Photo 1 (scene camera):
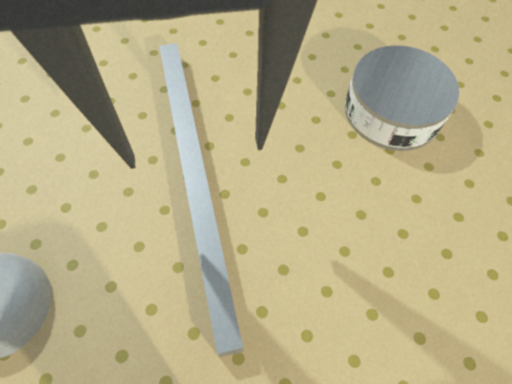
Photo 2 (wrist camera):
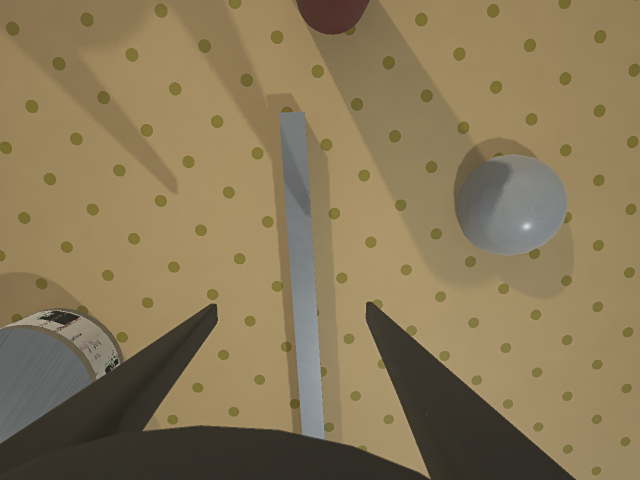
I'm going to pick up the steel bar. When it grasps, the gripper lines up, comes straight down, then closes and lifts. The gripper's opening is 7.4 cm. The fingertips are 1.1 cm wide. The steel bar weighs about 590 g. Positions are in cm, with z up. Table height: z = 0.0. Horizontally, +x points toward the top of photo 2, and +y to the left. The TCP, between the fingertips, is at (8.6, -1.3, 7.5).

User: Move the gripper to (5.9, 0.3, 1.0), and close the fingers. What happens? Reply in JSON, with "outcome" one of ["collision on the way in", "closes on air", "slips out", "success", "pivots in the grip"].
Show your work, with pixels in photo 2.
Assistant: Open fingertips: (222, 315) and (327, 314)
Their height above the table: 1.0 cm
Way in: clear.
The fingers overlap it by 0.8 cm from their tips.
Width at the pads: 1.6 cm
Once gripped, the pads press on it head-on.
Weight: about 590 g
Center of mass: (305, 312), 0.1 cm horizontally from the middle of where it's gripped
The pads can hold that.
Answer: {"outcome": "success"}

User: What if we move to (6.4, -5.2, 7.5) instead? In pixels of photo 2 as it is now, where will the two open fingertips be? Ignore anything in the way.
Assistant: (298, 353) and (441, 351)
